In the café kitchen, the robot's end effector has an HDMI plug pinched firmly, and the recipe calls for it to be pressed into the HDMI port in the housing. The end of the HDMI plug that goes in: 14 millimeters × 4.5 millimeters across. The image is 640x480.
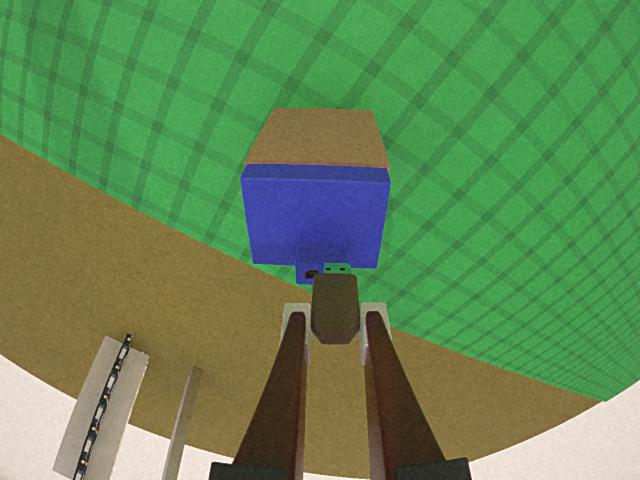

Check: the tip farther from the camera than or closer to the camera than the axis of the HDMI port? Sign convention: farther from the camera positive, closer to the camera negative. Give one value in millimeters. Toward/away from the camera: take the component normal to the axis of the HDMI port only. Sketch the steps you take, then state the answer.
Tip at x=335, y=266, HDMI port at x=320, y=274
Gap along the axis ≈ 5.1 mm
Pushed straight in, it lands at x=335, y=258
Its miss has a component of 17.1 px closer to the camera
Scale that way ≈ 1.53 px/mm
Offset = 17.1 / 1.53 = 11.2 mm
Answer: -11.2

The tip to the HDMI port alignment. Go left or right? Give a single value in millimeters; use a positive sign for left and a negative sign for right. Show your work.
Tip at x=335, y=266, HDMI port at x=320, y=274
Gap along the axis ≈ 5.1 mm
Pushed straight in, it lands at x=335, y=258
Its miss has a component of 13.9 px right
Scale that way ≈ 2.15 px/mm
Offset = 13.9 / 2.15 = 6.5 mm
Answer: 6.5

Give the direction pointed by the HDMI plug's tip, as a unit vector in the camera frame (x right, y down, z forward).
[0.03, -0.63, 0.78]

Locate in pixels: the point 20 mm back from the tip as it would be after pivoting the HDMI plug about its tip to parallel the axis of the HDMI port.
x=334, y=300
